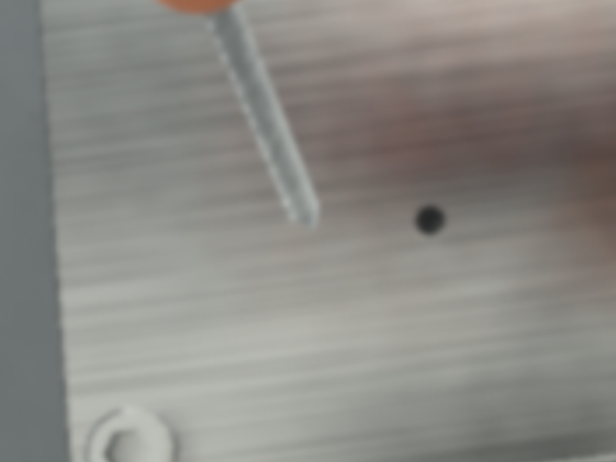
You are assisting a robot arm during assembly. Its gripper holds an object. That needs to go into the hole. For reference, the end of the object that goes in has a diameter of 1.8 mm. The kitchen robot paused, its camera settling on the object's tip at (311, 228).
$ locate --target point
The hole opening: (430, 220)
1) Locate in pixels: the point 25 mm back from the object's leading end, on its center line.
(233, 38)
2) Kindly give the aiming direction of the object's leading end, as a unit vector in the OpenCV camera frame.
[-0.06, 0.44, 0.90]
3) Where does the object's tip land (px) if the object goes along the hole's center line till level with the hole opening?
(429, 286)
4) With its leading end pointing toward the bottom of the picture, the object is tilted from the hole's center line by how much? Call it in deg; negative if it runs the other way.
+16
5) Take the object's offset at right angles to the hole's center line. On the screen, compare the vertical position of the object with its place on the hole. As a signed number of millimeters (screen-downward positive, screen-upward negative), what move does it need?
-5 mm
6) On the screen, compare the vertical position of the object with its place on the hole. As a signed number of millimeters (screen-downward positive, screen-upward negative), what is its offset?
+5 mm
